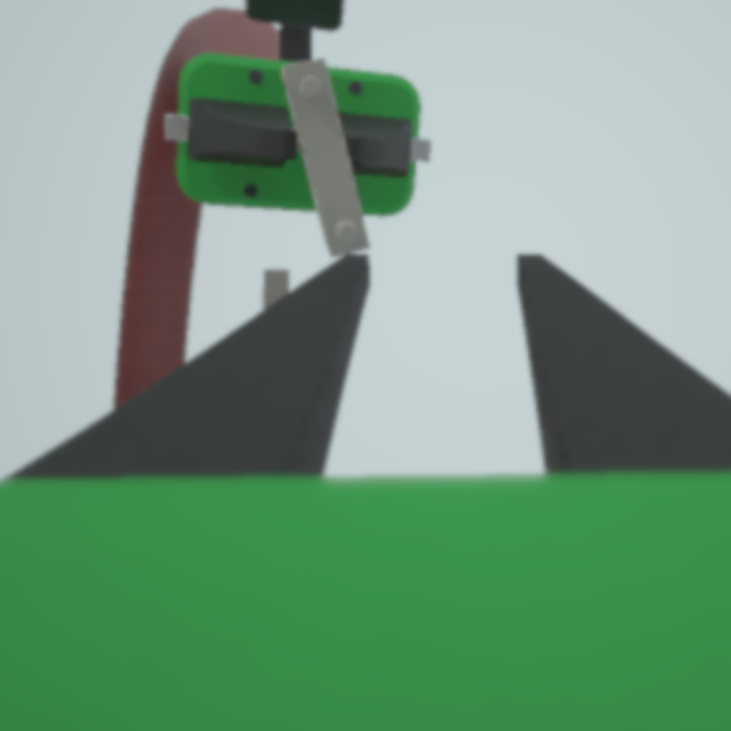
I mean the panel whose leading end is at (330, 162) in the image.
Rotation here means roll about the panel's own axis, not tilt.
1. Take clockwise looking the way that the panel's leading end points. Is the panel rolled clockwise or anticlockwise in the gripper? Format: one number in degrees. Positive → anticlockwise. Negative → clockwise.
-17
